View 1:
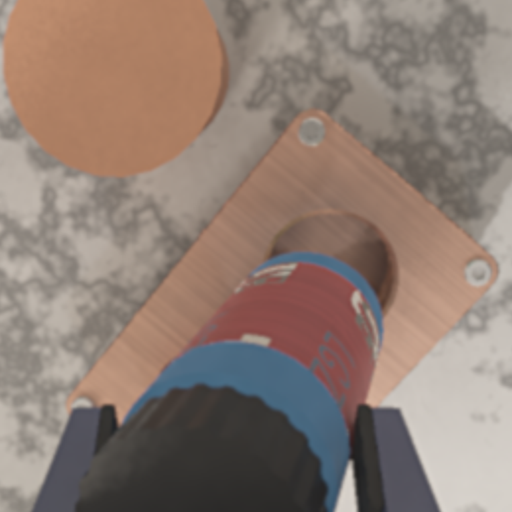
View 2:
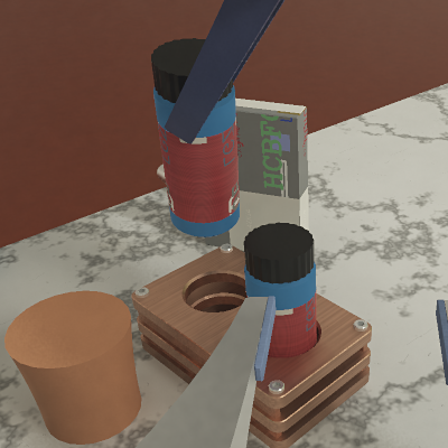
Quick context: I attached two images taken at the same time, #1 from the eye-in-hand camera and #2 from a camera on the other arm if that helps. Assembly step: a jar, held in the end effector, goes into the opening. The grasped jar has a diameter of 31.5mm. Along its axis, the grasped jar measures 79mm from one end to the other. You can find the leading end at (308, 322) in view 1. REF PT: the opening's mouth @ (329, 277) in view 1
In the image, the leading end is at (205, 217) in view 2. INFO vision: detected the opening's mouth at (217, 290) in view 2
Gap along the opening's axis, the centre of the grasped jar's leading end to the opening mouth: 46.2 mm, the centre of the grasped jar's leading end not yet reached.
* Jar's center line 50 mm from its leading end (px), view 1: (249, 429)
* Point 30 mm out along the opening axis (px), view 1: (330, 305)
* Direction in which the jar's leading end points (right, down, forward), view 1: [0.26, -0.29, 0.92]
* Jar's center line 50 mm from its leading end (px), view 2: (197, 124)
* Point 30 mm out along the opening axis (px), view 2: (211, 241)
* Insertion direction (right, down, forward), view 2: [-0.01, 0.80, 0.60]
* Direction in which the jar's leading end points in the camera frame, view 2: [-0.08, 0.69, 0.72]
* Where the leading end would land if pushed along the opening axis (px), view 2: (215, 296)
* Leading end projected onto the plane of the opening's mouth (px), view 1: (311, 276)
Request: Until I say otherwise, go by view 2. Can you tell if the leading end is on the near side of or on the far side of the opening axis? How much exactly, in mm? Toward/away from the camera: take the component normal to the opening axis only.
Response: Near side, 4.6 mm
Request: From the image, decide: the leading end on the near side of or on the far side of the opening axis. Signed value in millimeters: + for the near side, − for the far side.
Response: 4.6
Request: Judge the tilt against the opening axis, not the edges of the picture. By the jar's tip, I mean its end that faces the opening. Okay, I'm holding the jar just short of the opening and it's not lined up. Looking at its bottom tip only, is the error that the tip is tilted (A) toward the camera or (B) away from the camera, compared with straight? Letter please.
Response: B
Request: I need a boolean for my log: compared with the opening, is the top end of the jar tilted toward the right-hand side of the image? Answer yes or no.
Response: yes
